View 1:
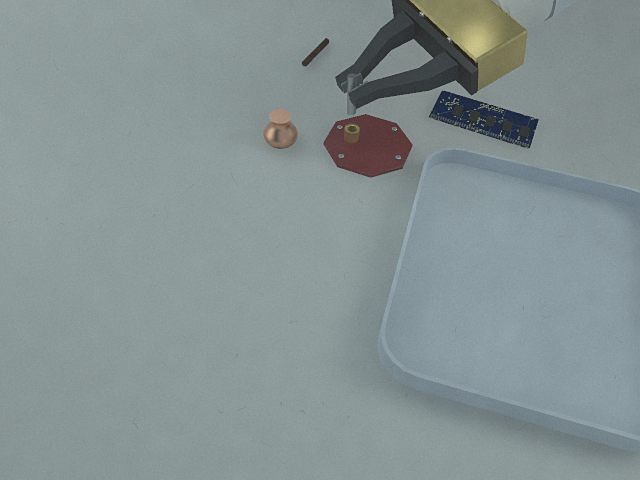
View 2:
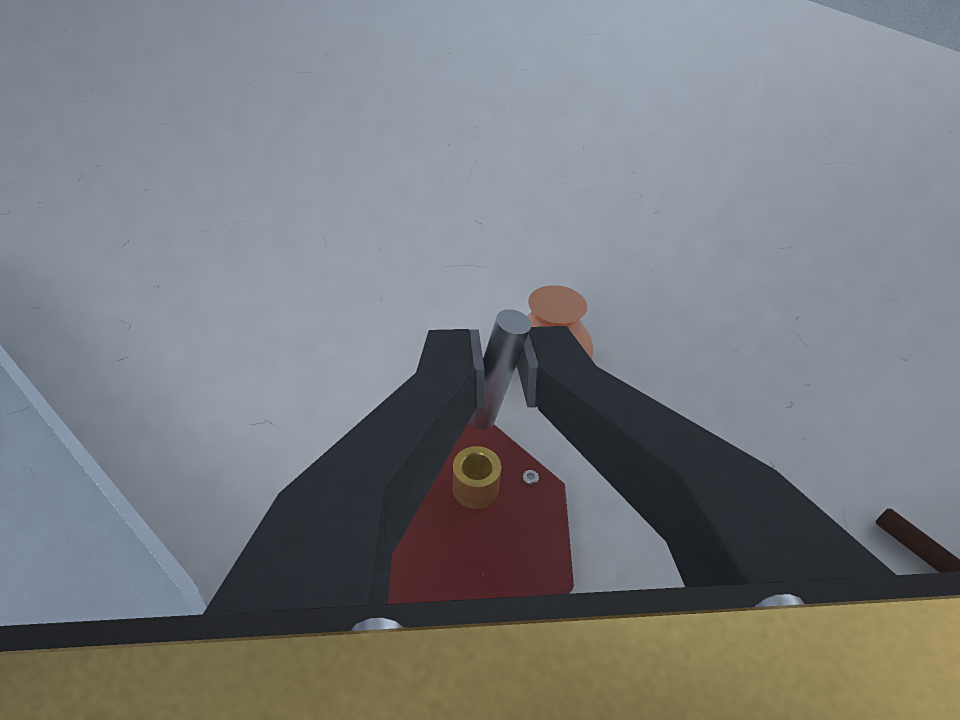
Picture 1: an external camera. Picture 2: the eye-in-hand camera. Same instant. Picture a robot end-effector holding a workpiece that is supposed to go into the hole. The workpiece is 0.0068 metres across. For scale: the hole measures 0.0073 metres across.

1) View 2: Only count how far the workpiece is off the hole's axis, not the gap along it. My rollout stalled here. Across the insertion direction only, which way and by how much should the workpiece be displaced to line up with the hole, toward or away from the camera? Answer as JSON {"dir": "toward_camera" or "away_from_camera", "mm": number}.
{"dir": "toward_camera", "mm": 2.0}
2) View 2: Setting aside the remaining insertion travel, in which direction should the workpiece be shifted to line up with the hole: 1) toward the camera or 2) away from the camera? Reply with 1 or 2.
1
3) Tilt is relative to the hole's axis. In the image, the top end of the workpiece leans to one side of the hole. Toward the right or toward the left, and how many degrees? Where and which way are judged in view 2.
Toward the right, 10.1°
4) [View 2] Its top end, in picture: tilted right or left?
right
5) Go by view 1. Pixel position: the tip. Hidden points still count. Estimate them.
(351, 112)
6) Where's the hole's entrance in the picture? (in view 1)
(352, 128)
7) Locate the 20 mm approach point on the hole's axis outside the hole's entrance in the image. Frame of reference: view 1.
(354, 107)
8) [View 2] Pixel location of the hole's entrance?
(477, 466)
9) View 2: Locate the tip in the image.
(480, 417)
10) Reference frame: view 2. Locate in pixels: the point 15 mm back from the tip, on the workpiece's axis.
(495, 372)
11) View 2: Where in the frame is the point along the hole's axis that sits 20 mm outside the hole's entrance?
(480, 412)
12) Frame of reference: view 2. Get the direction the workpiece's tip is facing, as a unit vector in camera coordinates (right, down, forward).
[-0.22, 0.68, 0.70]
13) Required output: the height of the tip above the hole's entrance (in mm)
15.8
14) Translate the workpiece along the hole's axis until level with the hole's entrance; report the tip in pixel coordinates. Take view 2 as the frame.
(477, 459)
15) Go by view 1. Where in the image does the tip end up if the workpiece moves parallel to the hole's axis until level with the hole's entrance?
(349, 129)
